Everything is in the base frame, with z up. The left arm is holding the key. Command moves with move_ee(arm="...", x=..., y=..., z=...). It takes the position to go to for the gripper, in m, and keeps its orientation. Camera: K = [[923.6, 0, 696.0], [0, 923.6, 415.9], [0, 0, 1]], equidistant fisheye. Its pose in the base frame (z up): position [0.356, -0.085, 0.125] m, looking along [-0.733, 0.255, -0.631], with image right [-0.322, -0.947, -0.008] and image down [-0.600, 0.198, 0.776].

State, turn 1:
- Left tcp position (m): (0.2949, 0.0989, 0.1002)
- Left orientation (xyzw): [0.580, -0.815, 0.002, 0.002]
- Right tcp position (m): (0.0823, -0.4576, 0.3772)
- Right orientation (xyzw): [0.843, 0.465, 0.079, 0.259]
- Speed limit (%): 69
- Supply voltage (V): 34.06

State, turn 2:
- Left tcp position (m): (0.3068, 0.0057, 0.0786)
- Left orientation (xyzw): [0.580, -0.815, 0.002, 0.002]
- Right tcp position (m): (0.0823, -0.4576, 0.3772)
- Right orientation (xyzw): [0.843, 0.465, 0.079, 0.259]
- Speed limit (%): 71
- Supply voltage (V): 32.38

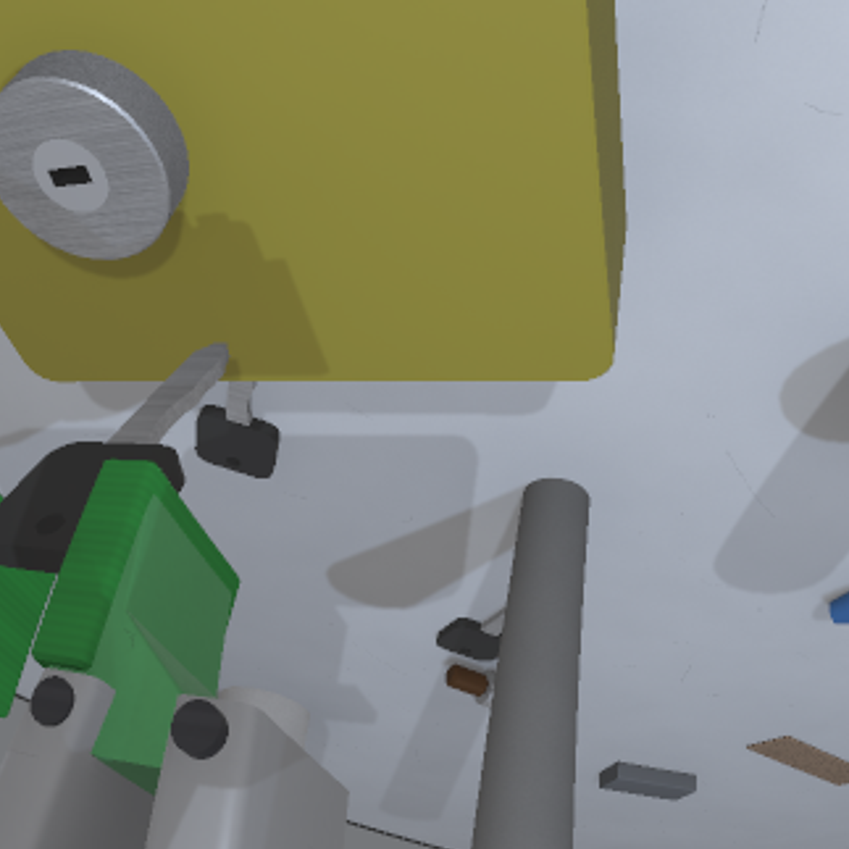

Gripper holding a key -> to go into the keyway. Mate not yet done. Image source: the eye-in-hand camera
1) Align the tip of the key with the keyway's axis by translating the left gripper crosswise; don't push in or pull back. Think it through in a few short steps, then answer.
Now at (0.3068, 0.0057, 0.0786)
Move by (0.0343, 0.0023, 0.0000)
x: 0.3068 + 0.0343 = 0.3411
y: 0.0057 + 0.0023 = 0.0080
z: 0.0786 + 0.0000 = 0.0786
=> move_ee(arm="left", x=0.3411, y=0.0080, z=0.0786)
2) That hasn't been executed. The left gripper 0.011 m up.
move_ee(arm="left", x=0.3068, y=0.0057, z=0.0896)
